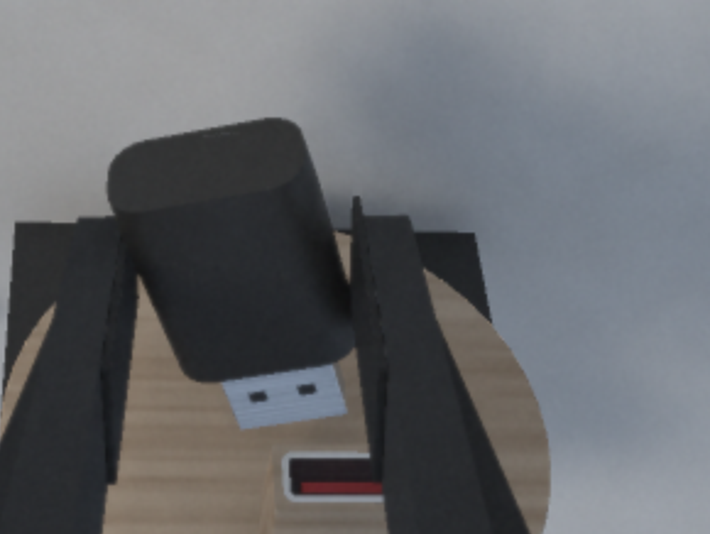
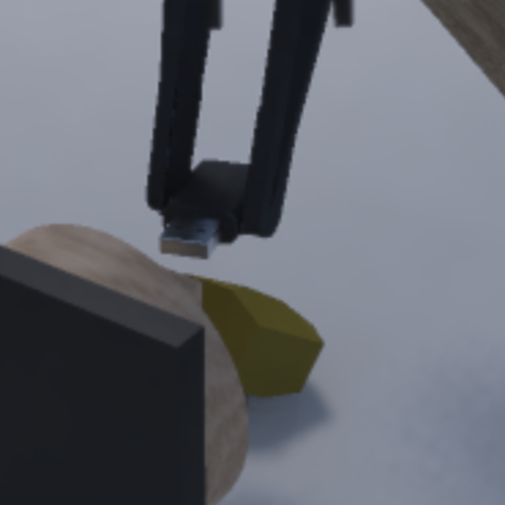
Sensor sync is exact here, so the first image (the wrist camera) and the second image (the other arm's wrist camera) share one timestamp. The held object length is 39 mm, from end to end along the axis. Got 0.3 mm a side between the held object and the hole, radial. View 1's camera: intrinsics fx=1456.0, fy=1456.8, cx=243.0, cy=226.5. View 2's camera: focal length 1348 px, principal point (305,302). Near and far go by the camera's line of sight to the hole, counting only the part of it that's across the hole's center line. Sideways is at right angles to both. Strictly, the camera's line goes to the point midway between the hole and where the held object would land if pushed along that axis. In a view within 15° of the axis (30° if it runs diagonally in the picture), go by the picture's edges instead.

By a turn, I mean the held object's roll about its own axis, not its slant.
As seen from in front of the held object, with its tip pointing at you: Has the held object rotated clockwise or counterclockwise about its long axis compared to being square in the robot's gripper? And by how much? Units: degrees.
Clockwise, 1°

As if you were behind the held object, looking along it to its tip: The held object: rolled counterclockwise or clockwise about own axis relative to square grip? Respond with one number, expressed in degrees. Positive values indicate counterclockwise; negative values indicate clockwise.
1

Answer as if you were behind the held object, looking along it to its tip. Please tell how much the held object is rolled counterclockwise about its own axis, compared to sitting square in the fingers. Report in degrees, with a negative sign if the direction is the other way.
1
